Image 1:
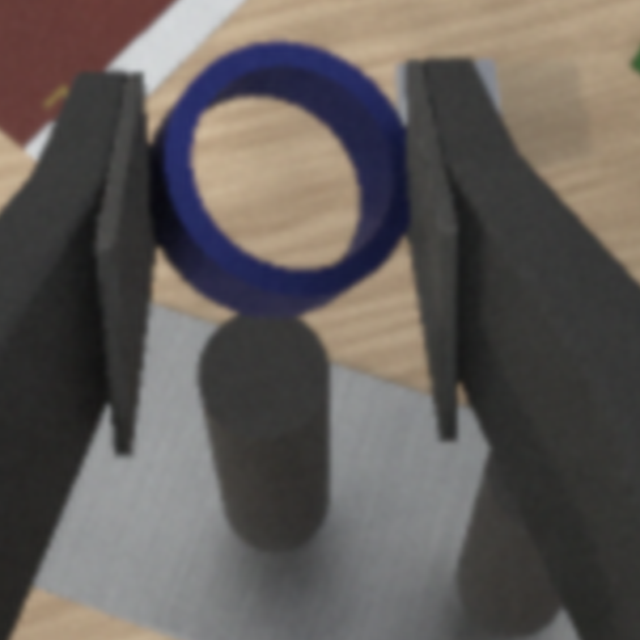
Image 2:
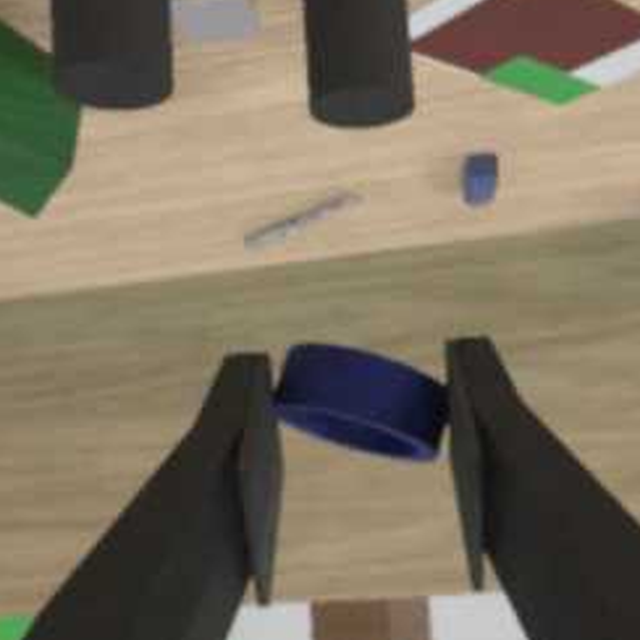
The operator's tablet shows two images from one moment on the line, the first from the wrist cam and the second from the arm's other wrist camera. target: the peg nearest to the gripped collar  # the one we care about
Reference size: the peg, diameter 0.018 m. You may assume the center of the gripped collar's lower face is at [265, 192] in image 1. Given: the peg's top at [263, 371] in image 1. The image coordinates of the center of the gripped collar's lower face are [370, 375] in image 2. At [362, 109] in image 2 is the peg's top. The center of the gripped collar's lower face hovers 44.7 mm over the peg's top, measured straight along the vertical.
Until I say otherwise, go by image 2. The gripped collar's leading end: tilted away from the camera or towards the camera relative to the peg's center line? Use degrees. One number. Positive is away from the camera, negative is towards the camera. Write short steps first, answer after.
If it were straight, the gripped collar would be seen about 83° from end-on
It's seen about 76° from end-on
Its tail end leans 83 - 76 = 7° towards the camera, so its leading end points away from the camera
=> 7
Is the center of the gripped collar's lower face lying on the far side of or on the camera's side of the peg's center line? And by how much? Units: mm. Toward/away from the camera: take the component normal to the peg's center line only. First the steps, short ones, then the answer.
Image 2: leading end at [370, 375], peg at [362, 109]
Image 1: leading end at [265, 192], peg at [263, 371]
Let g be the gap along the axis, d the offset away from image 2's camera, and s the offset to the right in image 2
s ≈ -1.7 mm
In image 2 it looks 43.2 mm out along the axis: 0.92 g + 0.39 d = 43.2
In image 1 it looks 19.5 mm out along the axis: 0.33 g + 0.94 d + 0.08 s = 19.5
Solving: g = 44.8 mm, d = 5.2 mm
=> Far side, 5.2 mm
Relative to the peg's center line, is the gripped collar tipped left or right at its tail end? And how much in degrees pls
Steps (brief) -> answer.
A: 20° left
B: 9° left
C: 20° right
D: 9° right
Leading end at [370, 375]
10 mm back along its center line: [353, 432]
If it were straight, that would be at [374, 435]
The difference has a component of 20.6 px left
At about 6.1 px/mm, that's 20.6 / 6.1 = 3.4 mm
Its tail end leans asin(3.4 / 10) = 20° that way, so its leading end points right
=> A
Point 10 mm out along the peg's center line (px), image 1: [261, 345]
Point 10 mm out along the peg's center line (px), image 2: [366, 165]
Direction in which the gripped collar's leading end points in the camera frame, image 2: [0.27, -0.92, 0.29]
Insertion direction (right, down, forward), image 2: [-0.07, -0.98, 0.16]
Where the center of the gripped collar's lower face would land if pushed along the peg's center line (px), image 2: [353, 121]
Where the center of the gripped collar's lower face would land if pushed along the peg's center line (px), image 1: [276, 333]
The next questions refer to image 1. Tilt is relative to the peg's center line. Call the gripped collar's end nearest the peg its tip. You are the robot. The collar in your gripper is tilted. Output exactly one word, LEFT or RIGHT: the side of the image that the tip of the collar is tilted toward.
LEFT
